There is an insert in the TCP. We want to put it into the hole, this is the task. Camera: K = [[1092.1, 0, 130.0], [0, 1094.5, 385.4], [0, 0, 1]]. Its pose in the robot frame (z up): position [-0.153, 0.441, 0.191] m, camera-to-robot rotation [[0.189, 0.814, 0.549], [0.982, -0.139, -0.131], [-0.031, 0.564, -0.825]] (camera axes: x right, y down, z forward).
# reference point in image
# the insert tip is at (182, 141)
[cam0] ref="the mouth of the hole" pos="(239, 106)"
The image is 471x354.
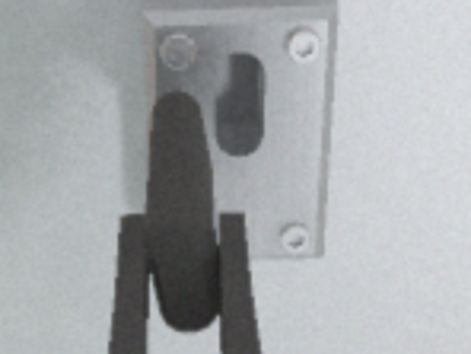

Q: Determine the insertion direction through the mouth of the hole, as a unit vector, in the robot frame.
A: [0.00, 0.00, -1.00]

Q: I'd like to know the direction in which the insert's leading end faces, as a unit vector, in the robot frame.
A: [-0.02, 0.01, -1.00]

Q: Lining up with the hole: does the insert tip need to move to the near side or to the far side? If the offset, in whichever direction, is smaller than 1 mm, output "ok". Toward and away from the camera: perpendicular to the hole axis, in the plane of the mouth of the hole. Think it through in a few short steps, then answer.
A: Leading end at (182, 141), hole at (239, 106)
Gap along the axis ≈ 8.9 mm
Pushed straight in, it lands at (182, 121)
Its miss has a component of 8.7 px to the far side
Scale that way ≈ 5.87 px/mm
Offset = 8.7 / 5.87 = 1.5 mm
Answer: Near side

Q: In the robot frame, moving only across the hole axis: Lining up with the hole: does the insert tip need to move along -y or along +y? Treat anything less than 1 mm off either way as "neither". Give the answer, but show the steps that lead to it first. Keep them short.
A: Move right ≈ 9.6 mm, along [0.07, 1.00, 0.00]
Move to the far side ≈ -1.5 mm, along [1.00, -0.07, 0.00]
y: 9.6 × 1.0 + -1.5 × -0.07 = 9.7 mm
Answer: +y

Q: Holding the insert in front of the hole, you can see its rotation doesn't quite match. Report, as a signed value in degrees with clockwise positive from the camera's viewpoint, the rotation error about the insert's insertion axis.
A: -10 degrees

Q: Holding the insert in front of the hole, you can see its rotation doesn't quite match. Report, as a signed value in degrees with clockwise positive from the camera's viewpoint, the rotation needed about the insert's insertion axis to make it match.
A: +10 degrees

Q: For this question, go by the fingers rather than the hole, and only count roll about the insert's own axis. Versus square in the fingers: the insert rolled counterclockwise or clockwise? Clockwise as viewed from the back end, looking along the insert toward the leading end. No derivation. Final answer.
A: Counterclockwise

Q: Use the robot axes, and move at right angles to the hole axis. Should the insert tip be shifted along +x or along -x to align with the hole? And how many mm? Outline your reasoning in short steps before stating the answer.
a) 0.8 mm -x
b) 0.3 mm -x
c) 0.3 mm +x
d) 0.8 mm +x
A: Move right ≈ 9.6 mm, along [0.07, 1.00, 0.00]
Move to the far side ≈ -1.5 mm, along [1.00, -0.07, 0.00]
x: 9.6 × 0.07 + -1.5 × 1.0 = -0.8 mm
Answer: a

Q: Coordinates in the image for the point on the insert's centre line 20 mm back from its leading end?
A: (182, 196)

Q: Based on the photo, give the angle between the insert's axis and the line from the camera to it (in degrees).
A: 23

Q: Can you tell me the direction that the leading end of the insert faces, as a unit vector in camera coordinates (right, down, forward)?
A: [0.04, -0.58, 0.81]

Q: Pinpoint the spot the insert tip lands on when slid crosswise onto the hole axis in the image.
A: (242, 126)
